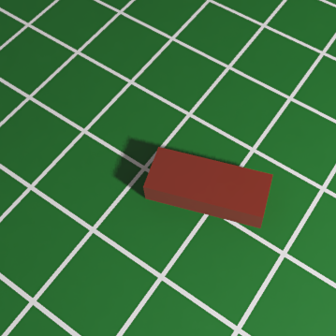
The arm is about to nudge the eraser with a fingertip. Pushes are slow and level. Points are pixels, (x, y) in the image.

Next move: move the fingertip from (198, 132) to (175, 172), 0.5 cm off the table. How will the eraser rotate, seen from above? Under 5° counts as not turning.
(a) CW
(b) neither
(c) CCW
c
